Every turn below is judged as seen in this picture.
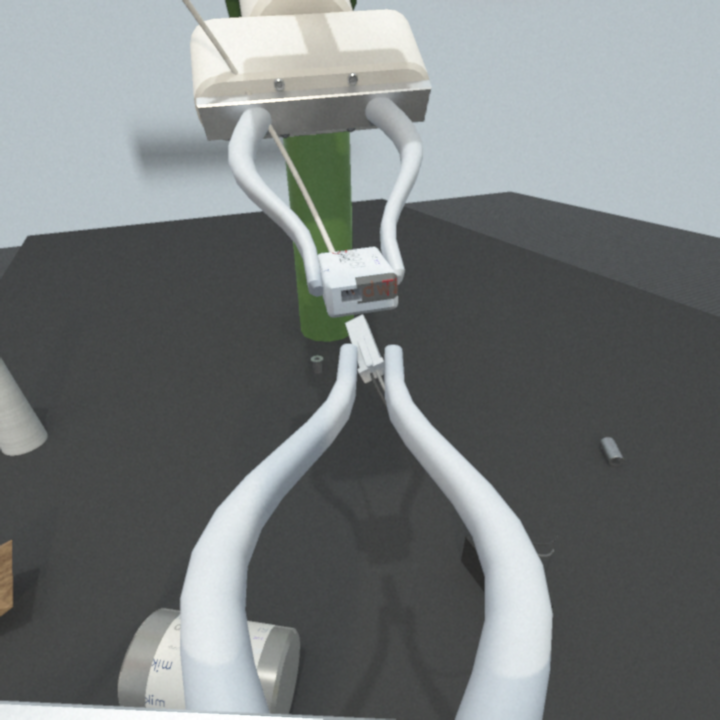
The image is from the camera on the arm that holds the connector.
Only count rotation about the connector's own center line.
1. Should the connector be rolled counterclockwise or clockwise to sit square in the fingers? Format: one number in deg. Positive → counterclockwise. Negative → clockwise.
-24
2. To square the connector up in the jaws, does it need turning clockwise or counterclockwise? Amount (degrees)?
clockwise, 24°
